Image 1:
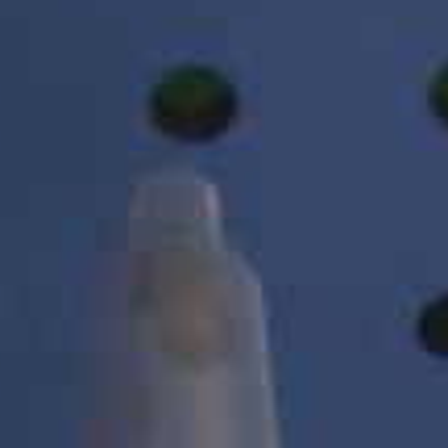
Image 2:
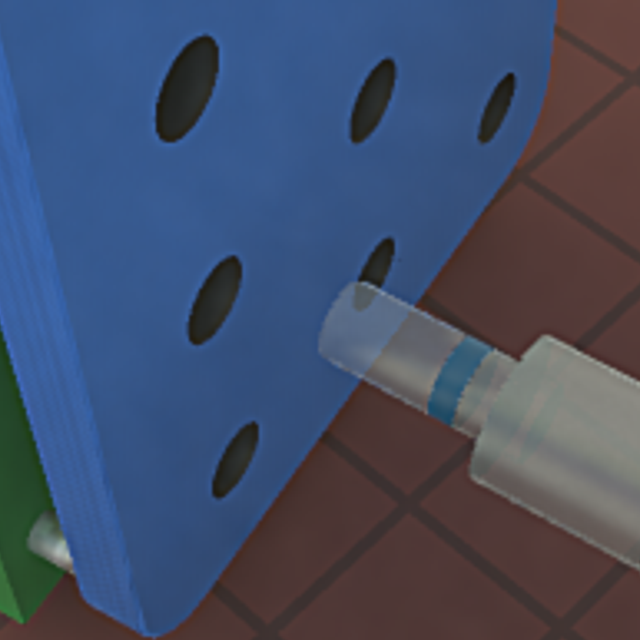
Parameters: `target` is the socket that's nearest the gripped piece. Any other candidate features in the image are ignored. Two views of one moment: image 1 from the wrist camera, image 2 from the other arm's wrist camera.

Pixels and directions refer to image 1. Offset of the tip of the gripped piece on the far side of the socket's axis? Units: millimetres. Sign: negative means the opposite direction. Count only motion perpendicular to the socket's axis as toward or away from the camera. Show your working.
Image 1: leading end at (175, 204), socket at (193, 105)
Image 2: leading end at (340, 318), socket at (215, 301)
Let g be the gap along the axis, d the offset away from image 1's camera, and s the offset to the right in image 1
s ≈ -2.6 mm
In image 1 it looks 8.9 mm out along the axis: 0.44 g + 0.9 d + 0.02 s = 8.9
In image 2 it looks 10.6 mm out along the axis: 0.93 g + 0.17 d - 0.34 s = 10.6
Solving: g = 9.5 mm, d = 5.3 mm
Answer: 5.3
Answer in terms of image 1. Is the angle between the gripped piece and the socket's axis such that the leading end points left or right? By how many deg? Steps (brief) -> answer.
Leading end at (175, 204)
30 mm back along its center line: (177, 395)
If it were straight, that would be at (189, 402)
The difference has a component of 11.3 px left
At about 13.41 px/mm, that's 11.3 / 13.41 = 0.8 mm
Its rear end leans asin(0.8 / 30) = 2° that way, so its leading end points right
Answer: 2° right
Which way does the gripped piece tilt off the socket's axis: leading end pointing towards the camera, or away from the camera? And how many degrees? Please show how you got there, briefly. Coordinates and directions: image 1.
If it were straight, the gripped piece would be seen about 30° from end-on
It's seen about 28° from end-on
Its rear end leans 30 - 28 = 2° towards the camera, so its leading end points away from the camera
Answer: 2° away
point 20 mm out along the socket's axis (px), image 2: (411, 397)
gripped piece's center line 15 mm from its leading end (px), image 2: (487, 395)
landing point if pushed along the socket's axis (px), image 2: (249, 274)
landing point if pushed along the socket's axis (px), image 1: (171, 155)
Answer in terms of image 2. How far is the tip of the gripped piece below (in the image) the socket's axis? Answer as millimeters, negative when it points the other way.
-3.5
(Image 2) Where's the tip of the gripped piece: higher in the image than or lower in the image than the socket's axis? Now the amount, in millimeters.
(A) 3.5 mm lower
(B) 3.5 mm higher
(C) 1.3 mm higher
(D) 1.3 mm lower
B
